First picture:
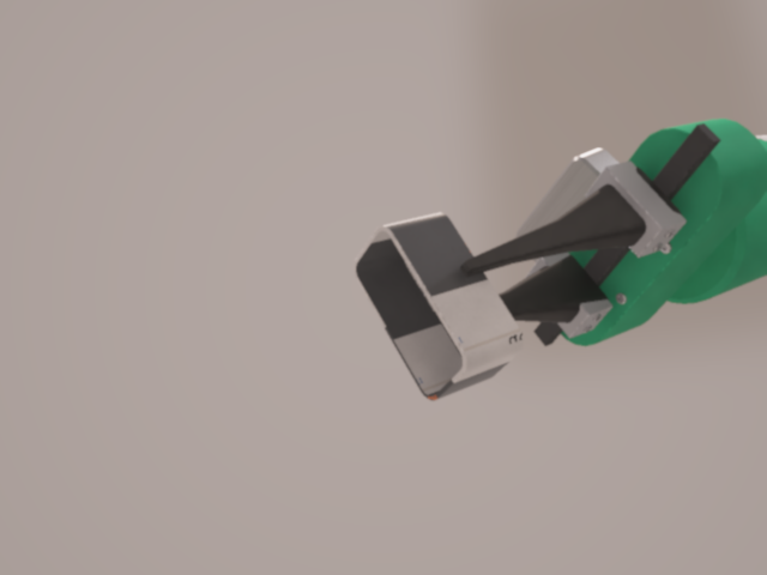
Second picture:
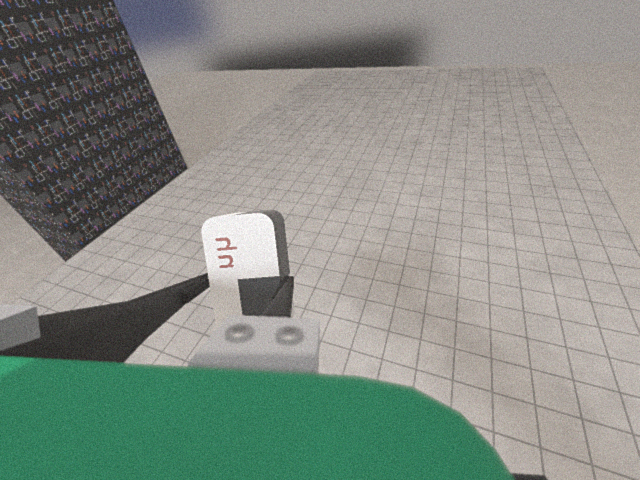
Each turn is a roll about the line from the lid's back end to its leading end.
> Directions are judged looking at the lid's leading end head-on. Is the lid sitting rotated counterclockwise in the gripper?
No
